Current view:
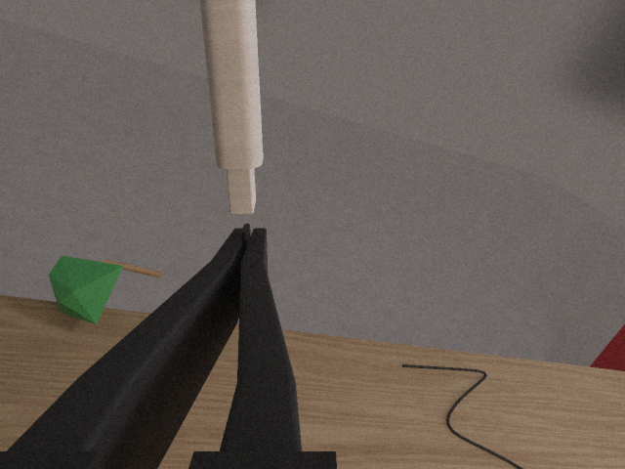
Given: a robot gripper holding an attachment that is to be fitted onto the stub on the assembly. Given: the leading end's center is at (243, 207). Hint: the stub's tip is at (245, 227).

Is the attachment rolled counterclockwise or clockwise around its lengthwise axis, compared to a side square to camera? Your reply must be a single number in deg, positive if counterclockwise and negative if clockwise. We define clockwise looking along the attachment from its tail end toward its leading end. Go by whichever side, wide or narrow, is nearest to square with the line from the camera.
-7
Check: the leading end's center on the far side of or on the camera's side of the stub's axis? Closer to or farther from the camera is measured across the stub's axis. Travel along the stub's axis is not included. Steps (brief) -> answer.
Leading end at (243, 207), stub at (245, 227)
Gap along the axis ≈ 9.8 mm
Pushed straight on, it lands at (246, 238)
Its miss has a component of 10.7 px towards the camera
Scale that way ≈ 1.52 px/mm
Offset = 10.7 / 1.52 = 7.0 mm
Answer: Camera's side
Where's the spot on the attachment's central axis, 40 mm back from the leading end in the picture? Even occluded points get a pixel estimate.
(232, 50)
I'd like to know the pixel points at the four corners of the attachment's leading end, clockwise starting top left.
(234, 200), (256, 199), (253, 214), (230, 214)
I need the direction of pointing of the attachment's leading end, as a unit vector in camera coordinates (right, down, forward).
[0.00, 0.89, 0.45]
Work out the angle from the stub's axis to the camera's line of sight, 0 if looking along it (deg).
64°
